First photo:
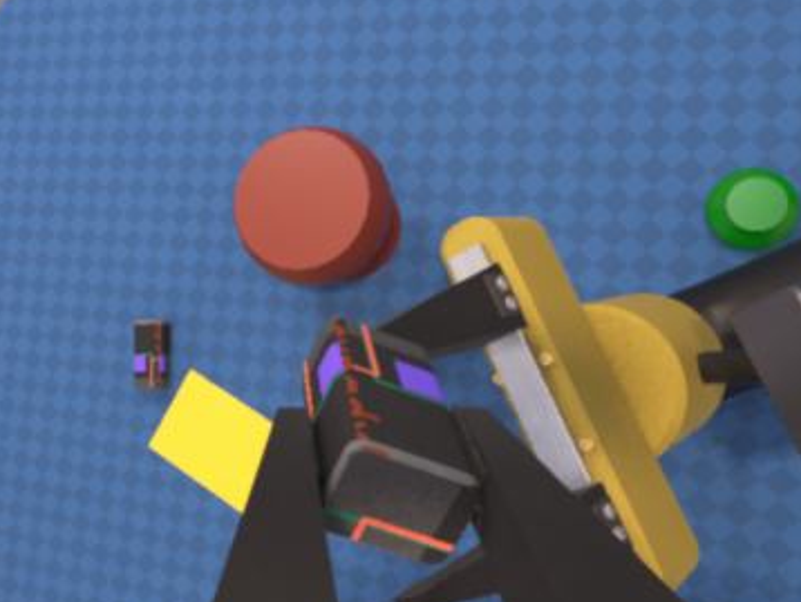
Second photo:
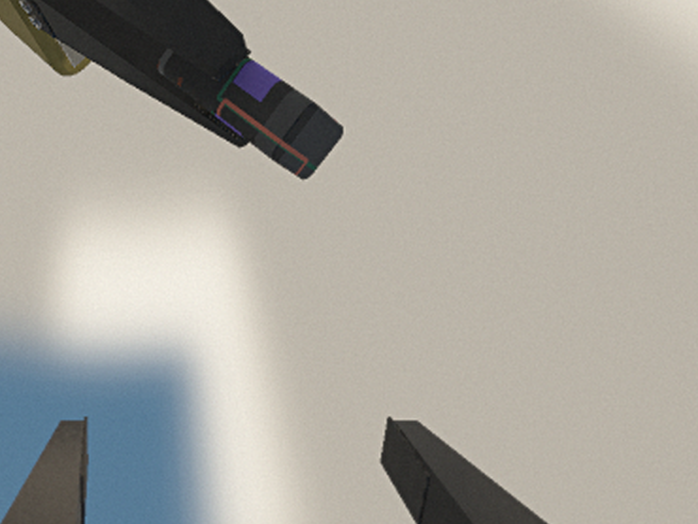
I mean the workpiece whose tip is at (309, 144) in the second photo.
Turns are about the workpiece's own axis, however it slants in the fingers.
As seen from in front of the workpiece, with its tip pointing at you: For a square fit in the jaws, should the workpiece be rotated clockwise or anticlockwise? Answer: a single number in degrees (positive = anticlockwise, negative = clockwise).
-21

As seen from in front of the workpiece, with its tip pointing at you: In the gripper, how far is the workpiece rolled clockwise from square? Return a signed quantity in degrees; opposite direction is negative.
-21

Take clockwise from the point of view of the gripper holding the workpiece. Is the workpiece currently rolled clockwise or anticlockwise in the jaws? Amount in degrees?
clockwise, 21°

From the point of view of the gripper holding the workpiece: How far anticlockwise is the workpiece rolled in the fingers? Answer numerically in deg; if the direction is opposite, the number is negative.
-21
